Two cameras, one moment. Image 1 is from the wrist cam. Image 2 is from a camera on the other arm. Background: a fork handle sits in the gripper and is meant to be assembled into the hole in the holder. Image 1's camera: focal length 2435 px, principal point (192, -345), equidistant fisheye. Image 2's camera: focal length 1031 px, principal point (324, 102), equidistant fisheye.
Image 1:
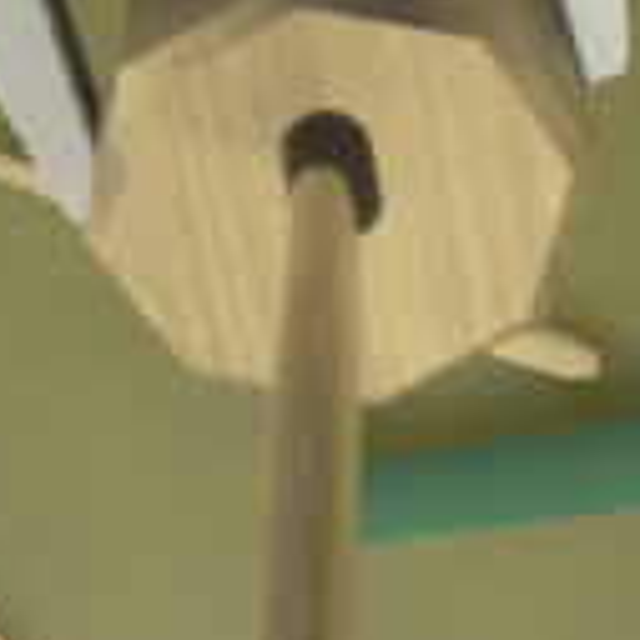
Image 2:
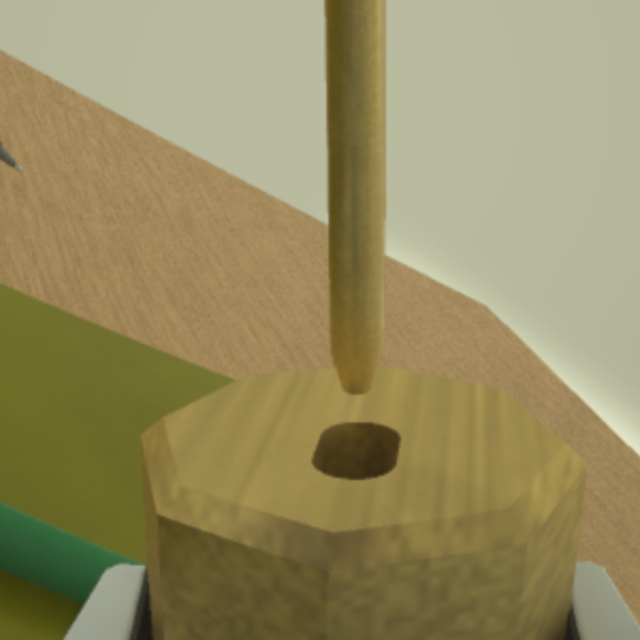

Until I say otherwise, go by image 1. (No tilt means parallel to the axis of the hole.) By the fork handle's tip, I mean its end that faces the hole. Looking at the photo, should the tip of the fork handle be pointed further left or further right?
It should be pointed further left.

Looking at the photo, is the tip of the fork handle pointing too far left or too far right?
It's pointing too far right.

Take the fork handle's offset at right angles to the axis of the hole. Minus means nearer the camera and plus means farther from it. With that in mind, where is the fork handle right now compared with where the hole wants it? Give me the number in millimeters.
-1.8 mm

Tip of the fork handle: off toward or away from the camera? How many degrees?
Away, 12°

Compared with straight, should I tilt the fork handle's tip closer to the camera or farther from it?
Closer to the camera.

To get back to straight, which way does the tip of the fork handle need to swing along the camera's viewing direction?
Toward the camera
